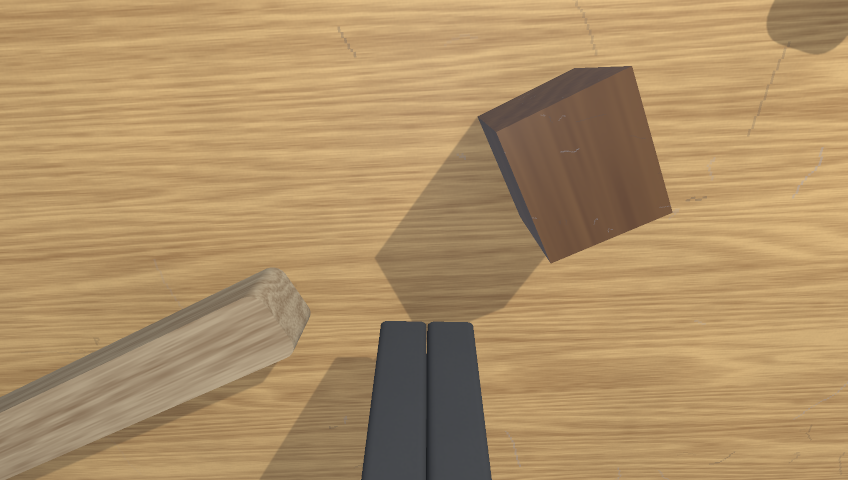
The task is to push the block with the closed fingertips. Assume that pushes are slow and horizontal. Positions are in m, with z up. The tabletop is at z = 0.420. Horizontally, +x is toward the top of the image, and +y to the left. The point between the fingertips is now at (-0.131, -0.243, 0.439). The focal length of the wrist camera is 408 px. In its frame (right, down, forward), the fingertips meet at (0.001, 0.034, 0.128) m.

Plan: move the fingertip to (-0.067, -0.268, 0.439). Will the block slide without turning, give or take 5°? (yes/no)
no

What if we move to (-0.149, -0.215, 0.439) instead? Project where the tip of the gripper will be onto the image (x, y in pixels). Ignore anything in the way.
(340, 390)
